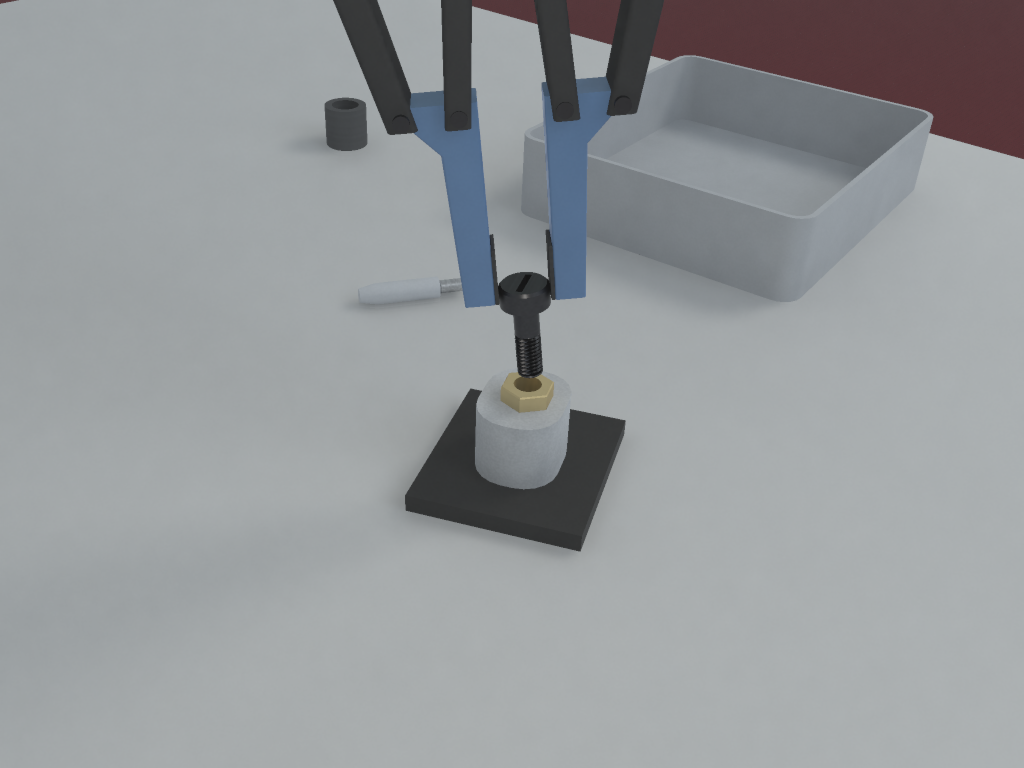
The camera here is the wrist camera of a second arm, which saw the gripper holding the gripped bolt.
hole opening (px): [527, 383]
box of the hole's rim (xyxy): [513, 376, 541, 391]
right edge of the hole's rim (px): [541, 384]
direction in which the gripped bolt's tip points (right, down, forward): [0.07, 0.82, 0.57]
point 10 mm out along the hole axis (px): [529, 357]
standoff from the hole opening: 8 mm
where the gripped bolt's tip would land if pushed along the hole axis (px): [529, 392]
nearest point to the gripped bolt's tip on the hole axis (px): [528, 362]

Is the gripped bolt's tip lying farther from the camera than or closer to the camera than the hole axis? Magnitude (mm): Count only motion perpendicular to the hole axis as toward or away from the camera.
5 mm closer

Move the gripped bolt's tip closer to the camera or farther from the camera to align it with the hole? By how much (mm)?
5 mm farther

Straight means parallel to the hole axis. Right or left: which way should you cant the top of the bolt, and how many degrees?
Right, 6.2 degrees

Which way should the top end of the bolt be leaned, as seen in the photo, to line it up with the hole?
Right

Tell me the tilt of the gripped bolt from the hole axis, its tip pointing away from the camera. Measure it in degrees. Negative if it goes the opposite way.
0.6
